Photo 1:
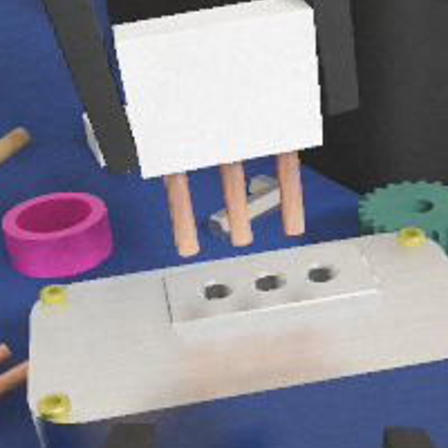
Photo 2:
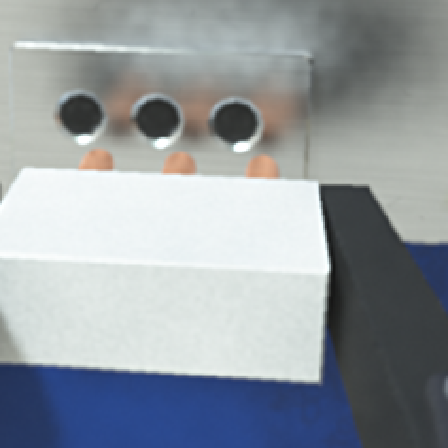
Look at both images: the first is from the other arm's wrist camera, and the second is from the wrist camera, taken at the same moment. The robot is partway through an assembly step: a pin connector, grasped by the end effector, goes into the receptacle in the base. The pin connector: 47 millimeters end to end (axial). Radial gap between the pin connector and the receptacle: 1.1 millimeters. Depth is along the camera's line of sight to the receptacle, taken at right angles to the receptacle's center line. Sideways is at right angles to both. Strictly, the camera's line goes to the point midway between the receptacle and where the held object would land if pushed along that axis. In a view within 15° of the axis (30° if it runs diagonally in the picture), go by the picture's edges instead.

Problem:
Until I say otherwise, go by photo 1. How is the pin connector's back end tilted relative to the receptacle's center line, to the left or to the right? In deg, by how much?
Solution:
Left, 2°
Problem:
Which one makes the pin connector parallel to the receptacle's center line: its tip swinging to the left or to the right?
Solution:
Left
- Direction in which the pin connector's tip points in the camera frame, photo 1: [0.12, 0.79, 0.60]
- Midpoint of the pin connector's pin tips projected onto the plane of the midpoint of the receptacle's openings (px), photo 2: [186, 149]
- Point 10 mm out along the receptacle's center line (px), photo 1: [265, 241]
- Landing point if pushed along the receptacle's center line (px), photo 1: [245, 274]
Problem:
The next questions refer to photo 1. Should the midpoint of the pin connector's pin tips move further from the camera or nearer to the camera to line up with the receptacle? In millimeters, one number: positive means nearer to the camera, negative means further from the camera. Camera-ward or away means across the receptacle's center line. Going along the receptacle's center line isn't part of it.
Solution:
3.8
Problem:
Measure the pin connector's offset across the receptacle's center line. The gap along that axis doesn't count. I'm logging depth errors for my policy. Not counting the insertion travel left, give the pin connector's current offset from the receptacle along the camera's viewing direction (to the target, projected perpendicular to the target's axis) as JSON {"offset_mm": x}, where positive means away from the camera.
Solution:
{"offset_mm": 3.8}
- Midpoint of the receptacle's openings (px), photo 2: [157, 120]
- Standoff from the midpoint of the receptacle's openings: 8.7 mm
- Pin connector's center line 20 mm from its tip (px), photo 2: [168, 219]
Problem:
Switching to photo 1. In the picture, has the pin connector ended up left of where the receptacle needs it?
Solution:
Yes
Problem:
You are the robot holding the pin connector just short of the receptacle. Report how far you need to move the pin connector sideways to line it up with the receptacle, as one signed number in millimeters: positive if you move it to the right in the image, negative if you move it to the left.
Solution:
+5.2 mm
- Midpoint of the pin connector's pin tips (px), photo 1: [241, 240]
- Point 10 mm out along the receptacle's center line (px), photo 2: [147, 139]
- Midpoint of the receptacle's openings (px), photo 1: [268, 280]
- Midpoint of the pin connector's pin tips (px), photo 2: [179, 167]
